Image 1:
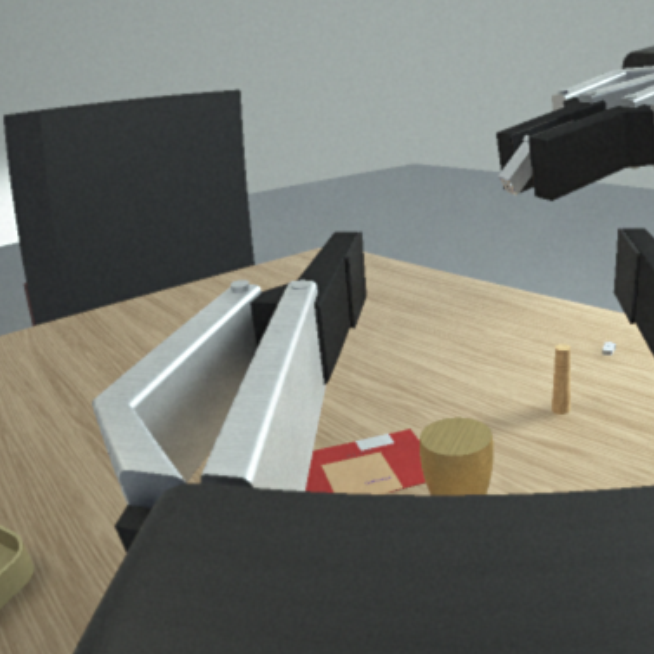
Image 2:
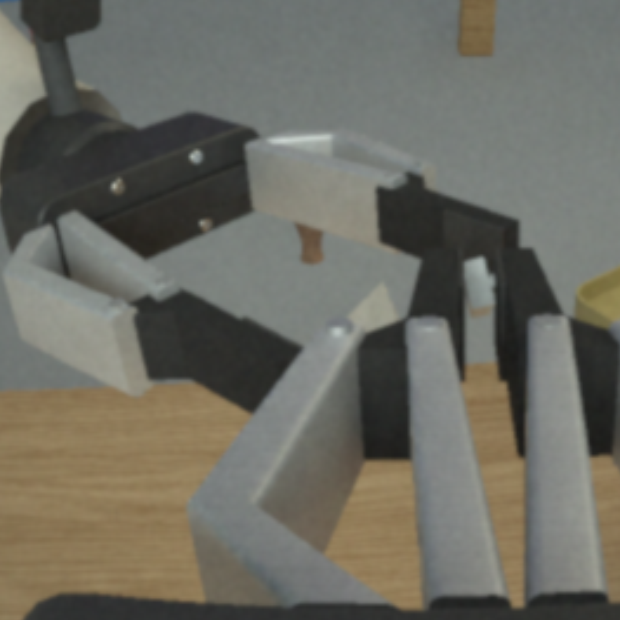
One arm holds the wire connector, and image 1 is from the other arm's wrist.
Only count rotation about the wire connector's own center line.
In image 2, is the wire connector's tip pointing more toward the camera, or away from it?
Away

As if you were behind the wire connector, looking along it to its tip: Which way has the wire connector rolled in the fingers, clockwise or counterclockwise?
Counterclockwise

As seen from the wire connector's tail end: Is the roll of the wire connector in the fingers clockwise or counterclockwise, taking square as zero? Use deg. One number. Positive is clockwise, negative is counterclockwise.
-13
